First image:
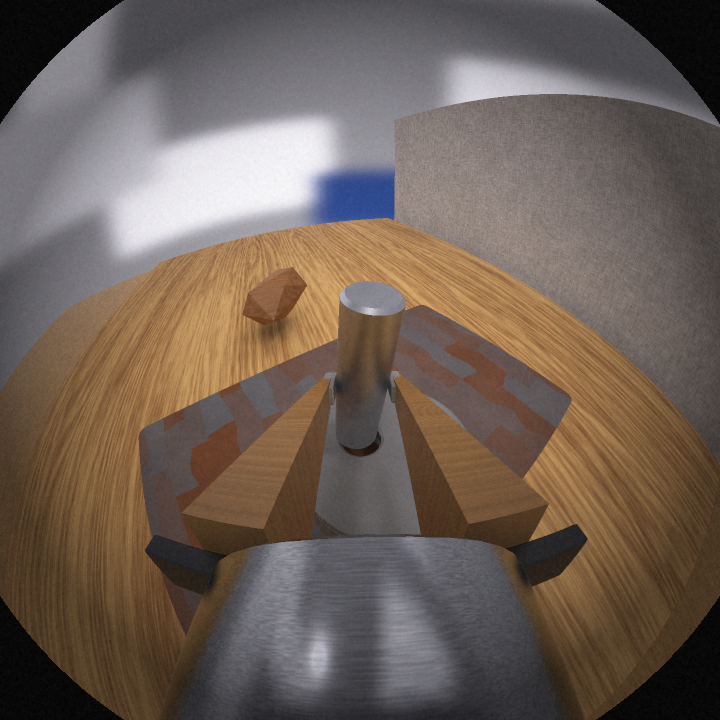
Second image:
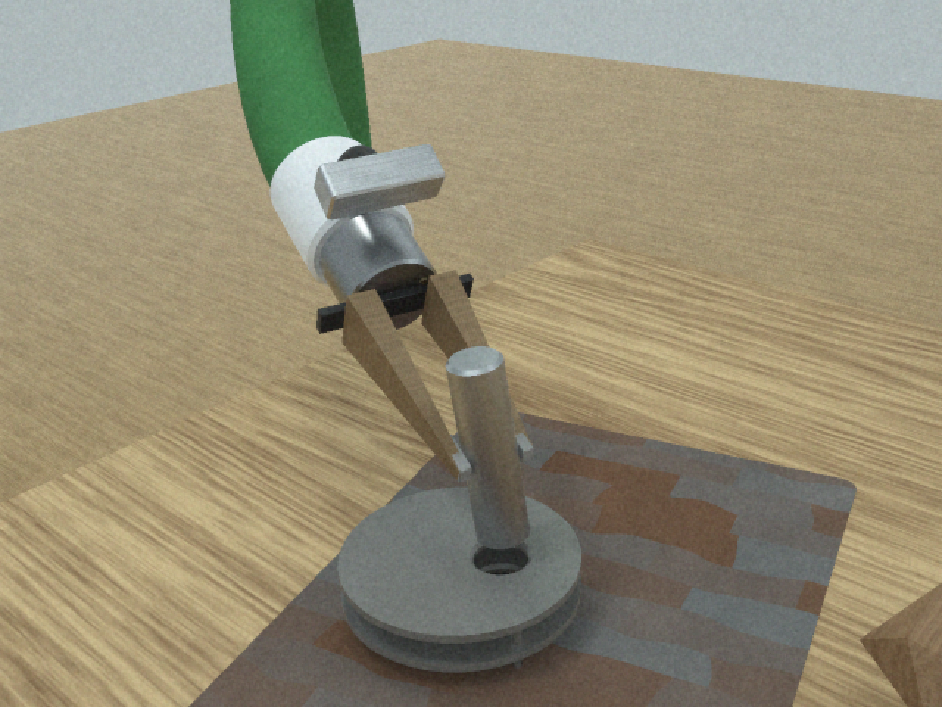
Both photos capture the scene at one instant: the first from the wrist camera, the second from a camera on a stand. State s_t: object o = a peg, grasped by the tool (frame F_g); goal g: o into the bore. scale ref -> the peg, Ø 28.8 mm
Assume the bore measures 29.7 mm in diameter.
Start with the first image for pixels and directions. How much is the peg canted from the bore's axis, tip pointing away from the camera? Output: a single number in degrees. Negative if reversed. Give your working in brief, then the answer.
If it were straight, the peg would be seen about 35° from end-on
It's seen about 33° from end-on
Its upper end leans 35 - 33 = 2° nearer to the camera, so its tip points further from the camera
So: 2
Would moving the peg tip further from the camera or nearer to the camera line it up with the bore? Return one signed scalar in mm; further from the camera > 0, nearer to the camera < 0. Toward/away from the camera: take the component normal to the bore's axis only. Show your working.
The first image: tip at [355, 432], bore at [361, 437]
The second image: tip at [503, 535], bore at [500, 555]
Let g be the gap along the axis, d the offset away from the first image's camera, and s the offset to the right in the first image
s ≈ -3.5 mm
In the first image it looks 3.7 mm out along the axis: 0.55 g + 0.83 d + 0.01 s = 3.7
In the second image it looks 10.2 mm out along the axis: 0.8 g - 0.51 d - 0.3 s = 10.2
Solving: g = 10.1 mm, d = -2.2 mm
So: 2.2
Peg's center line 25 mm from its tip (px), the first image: [358, 411]
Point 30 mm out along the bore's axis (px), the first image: [360, 412]
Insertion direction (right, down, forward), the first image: [0.02, 0.77, 0.64]
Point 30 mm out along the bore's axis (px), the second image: [499, 507]
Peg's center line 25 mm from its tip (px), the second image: [497, 496]
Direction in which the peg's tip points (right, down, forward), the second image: [0.15, 0.88, 0.44]
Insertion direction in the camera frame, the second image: [0.04, 0.90, 0.43]
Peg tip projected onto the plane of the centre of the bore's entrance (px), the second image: [504, 550]
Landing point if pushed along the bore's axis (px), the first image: [356, 440]
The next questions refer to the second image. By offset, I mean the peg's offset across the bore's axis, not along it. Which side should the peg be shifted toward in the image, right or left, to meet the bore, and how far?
Left, 1.9 mm
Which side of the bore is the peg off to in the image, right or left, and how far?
Right, 1.9 mm
